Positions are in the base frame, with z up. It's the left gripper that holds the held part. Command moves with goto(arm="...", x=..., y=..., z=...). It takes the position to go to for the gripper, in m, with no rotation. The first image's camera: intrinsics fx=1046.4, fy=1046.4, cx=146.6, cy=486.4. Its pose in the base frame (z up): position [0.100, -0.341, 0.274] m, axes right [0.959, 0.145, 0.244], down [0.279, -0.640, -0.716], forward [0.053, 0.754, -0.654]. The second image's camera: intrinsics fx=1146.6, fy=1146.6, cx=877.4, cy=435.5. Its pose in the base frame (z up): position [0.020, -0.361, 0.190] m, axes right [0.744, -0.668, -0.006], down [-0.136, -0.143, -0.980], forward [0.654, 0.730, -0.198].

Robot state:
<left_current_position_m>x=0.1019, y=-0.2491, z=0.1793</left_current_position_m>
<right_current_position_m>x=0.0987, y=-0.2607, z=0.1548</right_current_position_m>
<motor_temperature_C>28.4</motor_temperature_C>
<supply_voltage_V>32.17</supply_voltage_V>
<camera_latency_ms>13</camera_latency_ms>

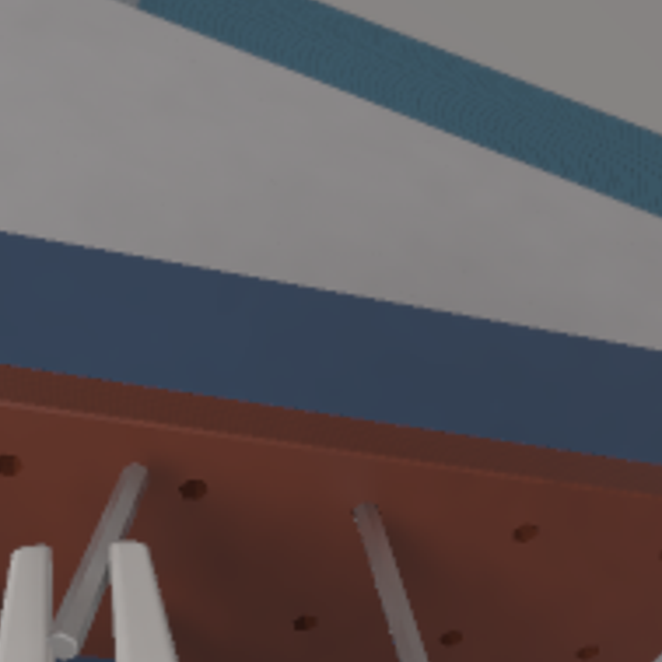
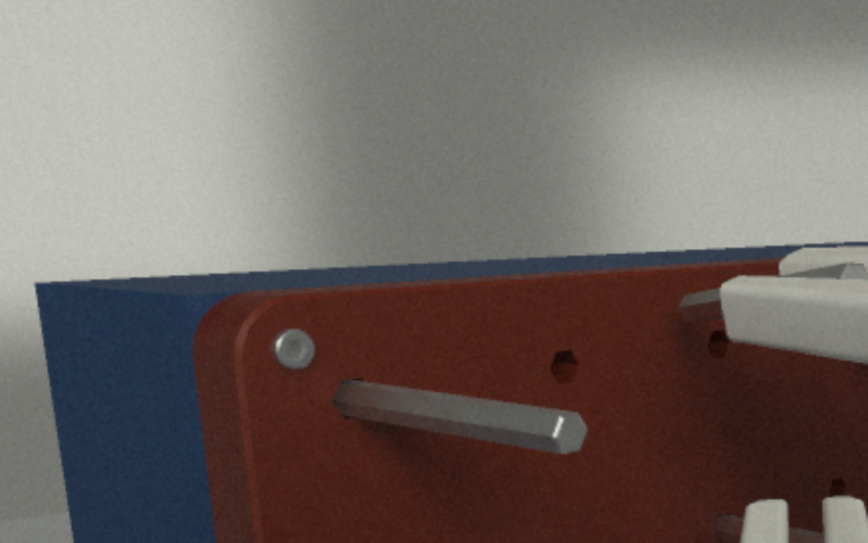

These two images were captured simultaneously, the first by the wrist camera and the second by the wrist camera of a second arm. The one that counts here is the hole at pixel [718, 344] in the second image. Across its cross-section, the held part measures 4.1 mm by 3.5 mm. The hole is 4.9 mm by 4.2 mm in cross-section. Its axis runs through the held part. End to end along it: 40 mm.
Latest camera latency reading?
13 ms
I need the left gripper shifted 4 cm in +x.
goto(arm="left", x=0.1419, y=-0.2491, z=0.1793)
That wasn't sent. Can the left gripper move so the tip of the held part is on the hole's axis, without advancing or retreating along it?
goto(arm="left", x=0.1126, y=-0.2466, z=0.1729)
